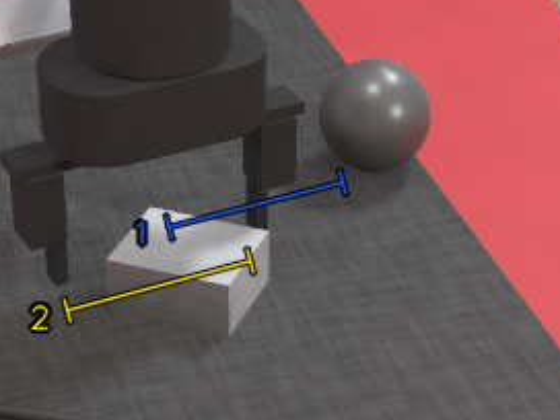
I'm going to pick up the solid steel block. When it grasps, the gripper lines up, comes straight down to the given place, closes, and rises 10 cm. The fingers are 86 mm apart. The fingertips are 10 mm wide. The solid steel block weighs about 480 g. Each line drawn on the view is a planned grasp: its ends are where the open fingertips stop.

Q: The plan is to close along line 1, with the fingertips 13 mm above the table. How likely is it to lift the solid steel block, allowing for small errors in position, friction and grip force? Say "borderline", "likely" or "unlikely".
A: unlikely
